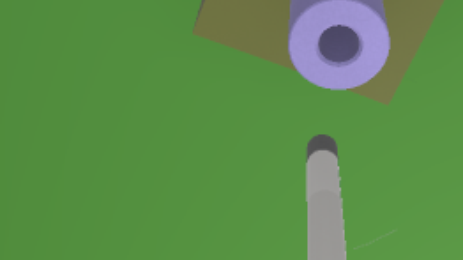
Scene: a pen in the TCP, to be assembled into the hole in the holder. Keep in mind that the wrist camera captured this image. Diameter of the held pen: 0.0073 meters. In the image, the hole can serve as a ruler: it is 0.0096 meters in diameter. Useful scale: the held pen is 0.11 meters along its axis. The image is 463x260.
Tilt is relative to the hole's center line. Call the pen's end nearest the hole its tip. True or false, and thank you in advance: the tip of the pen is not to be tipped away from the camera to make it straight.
True
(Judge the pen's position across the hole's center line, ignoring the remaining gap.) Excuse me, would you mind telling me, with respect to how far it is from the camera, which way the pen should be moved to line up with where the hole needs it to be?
Nearer the camera
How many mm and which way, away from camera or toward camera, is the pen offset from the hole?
24.5 mm away from the camera.
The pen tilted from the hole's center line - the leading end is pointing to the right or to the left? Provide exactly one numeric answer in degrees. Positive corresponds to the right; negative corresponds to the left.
-1
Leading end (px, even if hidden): x=322, y=146
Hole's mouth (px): x=339, y=45
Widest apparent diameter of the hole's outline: 41 px
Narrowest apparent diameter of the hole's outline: 37 px
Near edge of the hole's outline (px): x=338, y=26
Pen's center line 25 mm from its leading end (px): x=323, y=190
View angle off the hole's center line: 24°
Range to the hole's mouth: 21.3 cm
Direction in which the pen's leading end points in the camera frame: [-0.06, -0.51, 0.86]
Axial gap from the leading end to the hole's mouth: 4.5 mm
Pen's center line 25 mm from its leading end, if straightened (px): x=323, y=205
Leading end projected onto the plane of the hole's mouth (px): x=321, y=137
